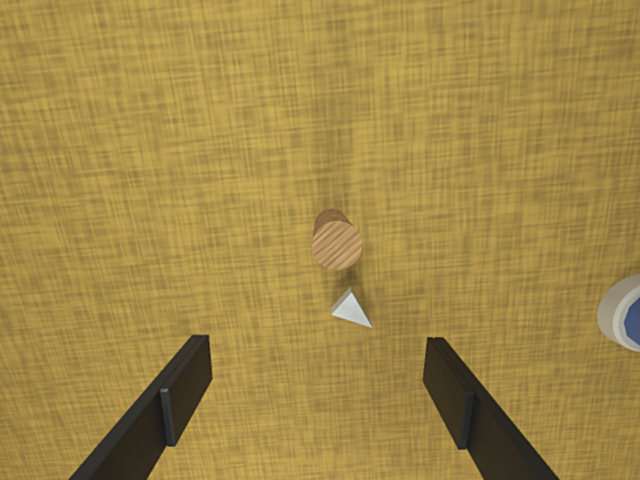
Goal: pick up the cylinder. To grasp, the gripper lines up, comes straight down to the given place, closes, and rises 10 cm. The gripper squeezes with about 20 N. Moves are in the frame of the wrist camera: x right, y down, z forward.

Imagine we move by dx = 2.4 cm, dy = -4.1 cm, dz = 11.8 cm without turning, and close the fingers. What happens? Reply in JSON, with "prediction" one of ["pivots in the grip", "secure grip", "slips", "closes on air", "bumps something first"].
{"prediction": "secure grip"}
